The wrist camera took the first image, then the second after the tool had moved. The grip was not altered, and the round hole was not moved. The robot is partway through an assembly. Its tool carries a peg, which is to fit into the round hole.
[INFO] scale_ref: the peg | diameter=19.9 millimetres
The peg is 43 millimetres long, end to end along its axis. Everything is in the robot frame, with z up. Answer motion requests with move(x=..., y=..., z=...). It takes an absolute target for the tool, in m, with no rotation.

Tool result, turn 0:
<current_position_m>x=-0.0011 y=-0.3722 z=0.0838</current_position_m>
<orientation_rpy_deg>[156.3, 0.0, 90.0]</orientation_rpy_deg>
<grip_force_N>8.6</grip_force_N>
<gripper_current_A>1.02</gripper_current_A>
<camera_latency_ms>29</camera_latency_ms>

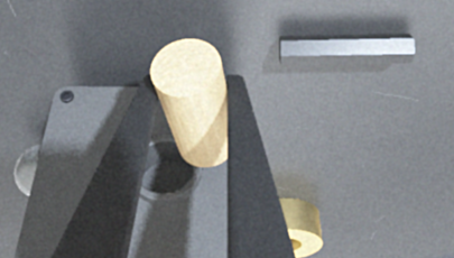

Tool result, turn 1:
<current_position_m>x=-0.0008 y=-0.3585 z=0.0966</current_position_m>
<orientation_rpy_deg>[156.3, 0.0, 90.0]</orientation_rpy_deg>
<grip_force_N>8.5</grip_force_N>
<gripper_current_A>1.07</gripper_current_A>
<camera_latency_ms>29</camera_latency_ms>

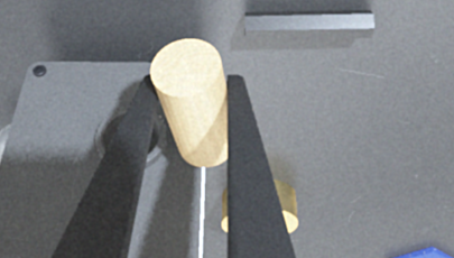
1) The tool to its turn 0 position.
move(x=-0.0011, y=-0.3722, z=0.0838)
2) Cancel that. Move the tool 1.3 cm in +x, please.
move(x=0.0122, y=-0.3585, z=0.0966)
